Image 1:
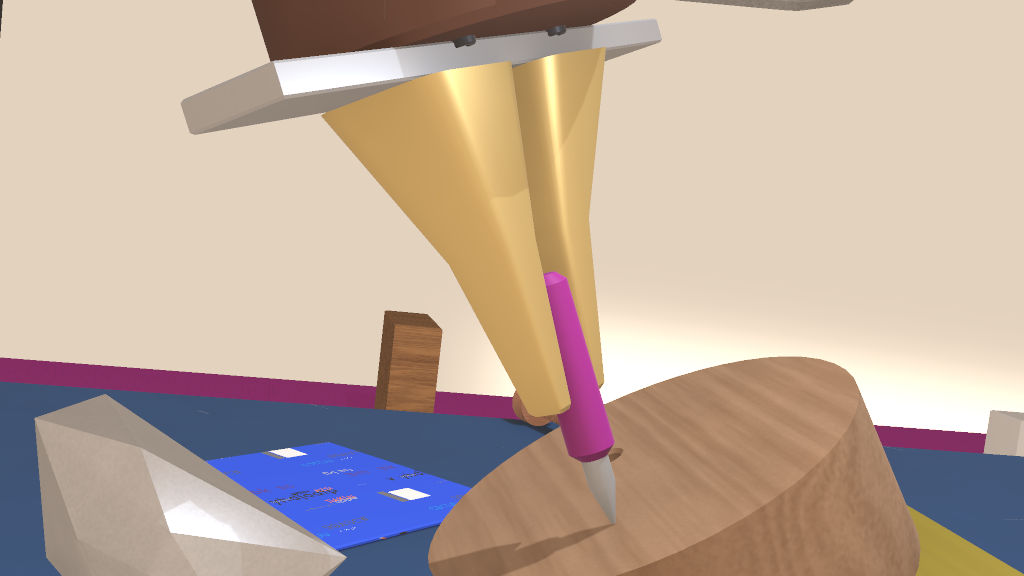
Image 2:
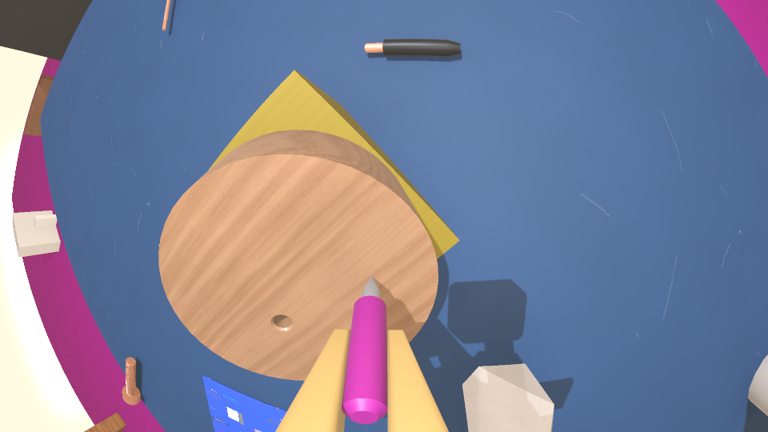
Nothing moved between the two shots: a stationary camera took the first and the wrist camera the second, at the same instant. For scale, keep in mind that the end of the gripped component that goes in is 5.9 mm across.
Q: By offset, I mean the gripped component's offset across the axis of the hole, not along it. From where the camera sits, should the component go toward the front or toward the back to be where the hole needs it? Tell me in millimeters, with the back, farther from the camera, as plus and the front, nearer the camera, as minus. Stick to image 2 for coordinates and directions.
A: +23.9 mm

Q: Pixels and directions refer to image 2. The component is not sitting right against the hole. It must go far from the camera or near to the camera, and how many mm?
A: Far from the camera, by 23.9 mm.

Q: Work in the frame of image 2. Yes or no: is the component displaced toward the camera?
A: Yes

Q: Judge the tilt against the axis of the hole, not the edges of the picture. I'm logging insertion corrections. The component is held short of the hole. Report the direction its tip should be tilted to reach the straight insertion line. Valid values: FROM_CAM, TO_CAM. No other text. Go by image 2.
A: TO_CAM

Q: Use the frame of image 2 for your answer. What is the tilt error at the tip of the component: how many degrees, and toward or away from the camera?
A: 3° away from the camera

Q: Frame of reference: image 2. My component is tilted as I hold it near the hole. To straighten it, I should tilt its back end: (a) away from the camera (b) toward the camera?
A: a

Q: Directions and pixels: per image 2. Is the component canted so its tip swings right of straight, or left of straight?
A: Right

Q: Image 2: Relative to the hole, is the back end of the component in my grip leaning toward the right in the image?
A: No

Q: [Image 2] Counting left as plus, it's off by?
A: -32.9 mm

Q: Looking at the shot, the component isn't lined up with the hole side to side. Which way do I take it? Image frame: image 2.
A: Left
